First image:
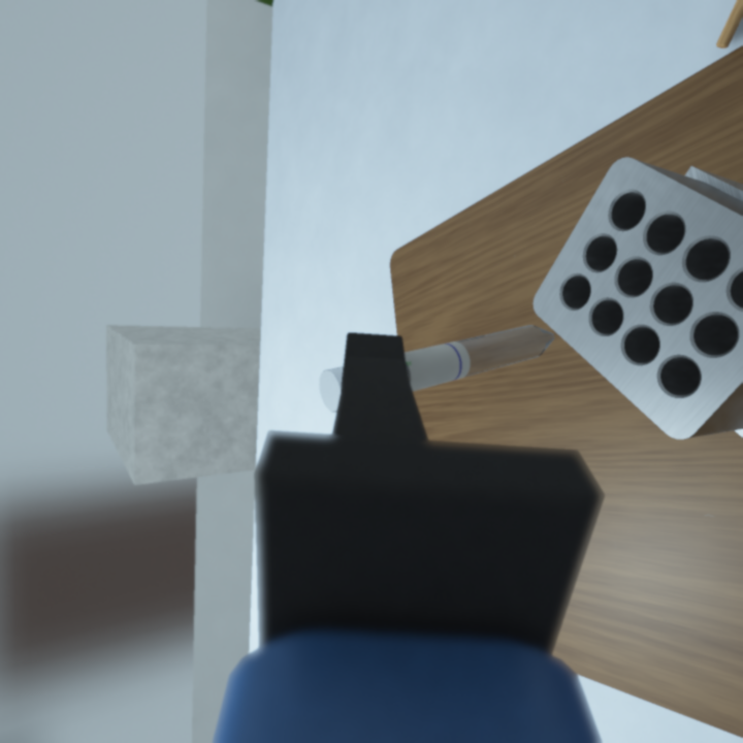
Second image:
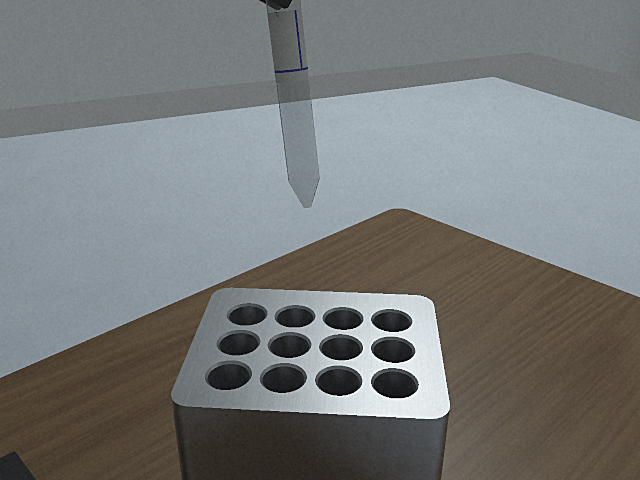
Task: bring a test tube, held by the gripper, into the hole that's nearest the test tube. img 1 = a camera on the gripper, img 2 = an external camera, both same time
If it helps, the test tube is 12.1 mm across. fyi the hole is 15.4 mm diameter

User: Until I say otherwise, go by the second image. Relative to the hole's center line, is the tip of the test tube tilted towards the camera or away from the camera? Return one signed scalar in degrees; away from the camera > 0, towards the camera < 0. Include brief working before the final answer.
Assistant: If it were straight, the test tube would be seen about 66° from end-on
It's seen about 74° from end-on
Its tail end leans 74 - 66 = 8° away from the camera, so its tip points towards the camera
So: -8
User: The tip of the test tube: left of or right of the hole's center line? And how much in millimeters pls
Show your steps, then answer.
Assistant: Tip at [307, 206], hole at [294, 316]
Gap along the axis ≈ 50.3 mm
Pushed straight in, it lands at [307, 315]
Its miss has a component of 12.9 px right
Scale that way ≈ 2.37 px/mm
Offset = 12.9 / 2.37 = 5.4 mm
So: right, 5.4 mm
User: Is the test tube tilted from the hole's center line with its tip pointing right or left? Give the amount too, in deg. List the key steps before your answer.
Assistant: Tip at [307, 206]
50 mm back along its center line: [291, 75]
If it were straight, that would be at [306, 77]
The difference has a component of 14.7 px left
At about 2.8 px/mm, that's 14.7 / 2.8 = 5.2 mm
Its tail end leans asin(5.2 / 50) = 6° that way, so its tip points right
So: right, 6°
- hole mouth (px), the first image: [639, 345]
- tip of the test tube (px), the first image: [551, 336]
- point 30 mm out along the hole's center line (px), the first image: [595, 344]
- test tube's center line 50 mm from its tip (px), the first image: [452, 361]
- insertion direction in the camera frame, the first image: [0.84, -0.02, 0.54]
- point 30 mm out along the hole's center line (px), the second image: [293, 253]
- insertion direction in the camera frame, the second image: [0.00, 0.89, 0.45]
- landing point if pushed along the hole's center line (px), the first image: [629, 338]
